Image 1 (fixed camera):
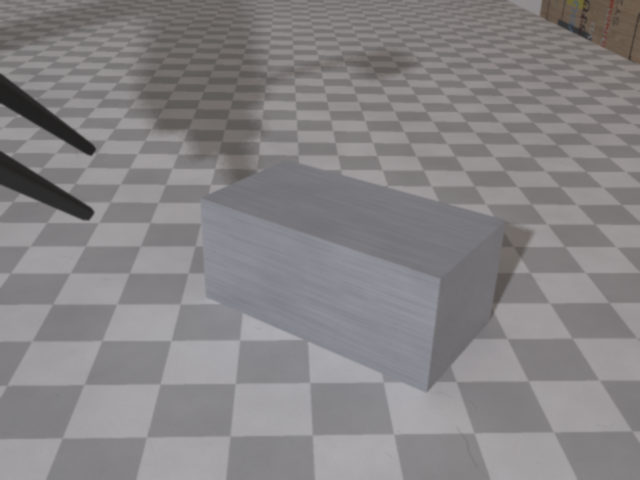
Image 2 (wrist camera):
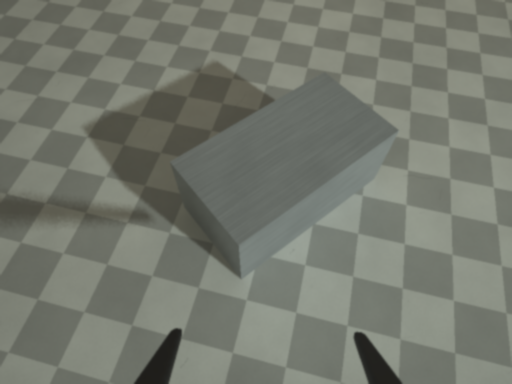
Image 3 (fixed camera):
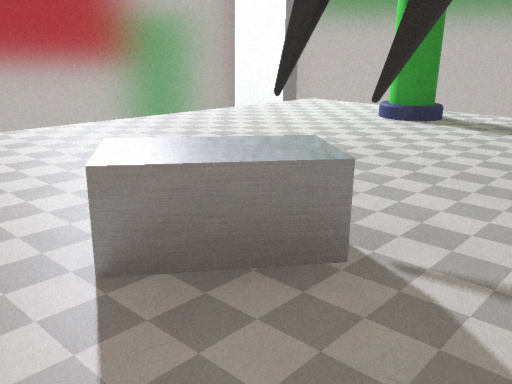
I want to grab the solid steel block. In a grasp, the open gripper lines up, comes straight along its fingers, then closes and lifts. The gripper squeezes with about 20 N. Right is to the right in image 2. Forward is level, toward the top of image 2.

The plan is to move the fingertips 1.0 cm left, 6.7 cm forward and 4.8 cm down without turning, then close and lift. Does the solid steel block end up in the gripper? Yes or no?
No
